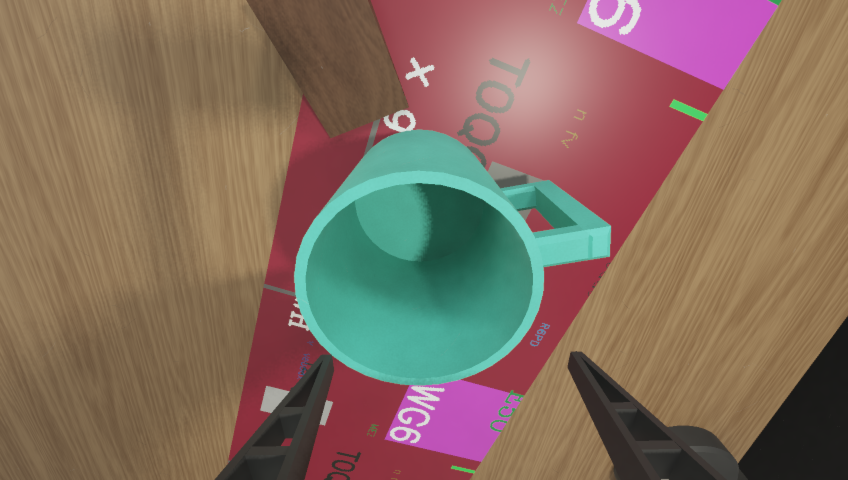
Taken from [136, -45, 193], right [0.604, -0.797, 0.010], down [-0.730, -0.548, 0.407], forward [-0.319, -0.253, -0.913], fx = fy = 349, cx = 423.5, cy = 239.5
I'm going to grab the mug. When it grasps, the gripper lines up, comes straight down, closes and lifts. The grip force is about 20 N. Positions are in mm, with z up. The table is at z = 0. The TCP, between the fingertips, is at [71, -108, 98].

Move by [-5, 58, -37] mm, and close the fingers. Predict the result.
It's held firmly, and lifts cleanly.

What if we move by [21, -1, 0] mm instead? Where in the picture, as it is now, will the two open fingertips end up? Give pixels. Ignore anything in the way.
[368, 326] and [616, 323]

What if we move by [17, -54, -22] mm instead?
[471, 358] and [662, 355]
